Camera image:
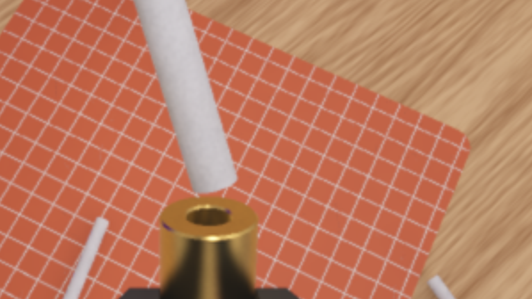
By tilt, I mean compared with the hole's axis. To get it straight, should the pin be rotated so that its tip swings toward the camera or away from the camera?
Away from the camera
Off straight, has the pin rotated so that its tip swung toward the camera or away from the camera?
Toward the camera
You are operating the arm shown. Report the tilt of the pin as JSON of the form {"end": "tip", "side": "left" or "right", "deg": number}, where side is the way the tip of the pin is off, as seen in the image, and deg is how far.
{"end": "tip", "side": "right", "deg": 17}
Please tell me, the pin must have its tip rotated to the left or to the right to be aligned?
To the left.
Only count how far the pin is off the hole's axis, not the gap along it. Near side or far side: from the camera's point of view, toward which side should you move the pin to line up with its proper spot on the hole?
Far side
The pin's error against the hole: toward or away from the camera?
Toward
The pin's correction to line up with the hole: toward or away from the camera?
Away
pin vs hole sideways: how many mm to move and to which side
0.9 mm, left
